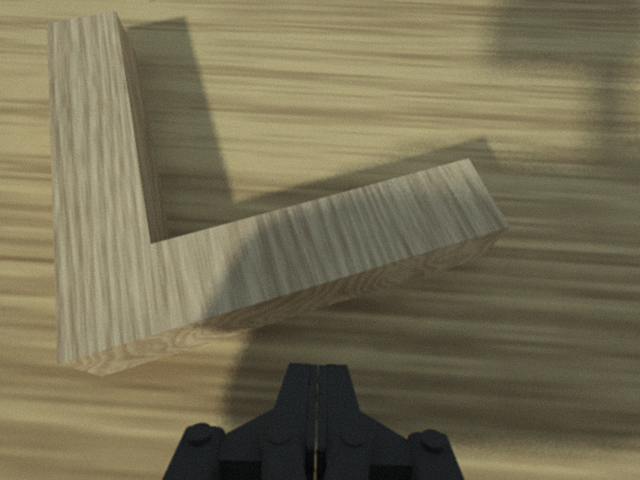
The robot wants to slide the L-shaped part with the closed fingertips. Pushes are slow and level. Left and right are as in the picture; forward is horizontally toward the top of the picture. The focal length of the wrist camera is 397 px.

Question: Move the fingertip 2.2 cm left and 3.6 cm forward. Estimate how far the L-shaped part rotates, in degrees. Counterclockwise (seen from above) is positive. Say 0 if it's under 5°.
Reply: 0

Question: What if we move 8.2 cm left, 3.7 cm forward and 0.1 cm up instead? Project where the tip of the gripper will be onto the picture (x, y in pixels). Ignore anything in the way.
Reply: [43, 254]

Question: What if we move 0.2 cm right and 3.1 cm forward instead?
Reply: [323, 275]

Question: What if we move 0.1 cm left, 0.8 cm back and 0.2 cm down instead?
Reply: [314, 423]
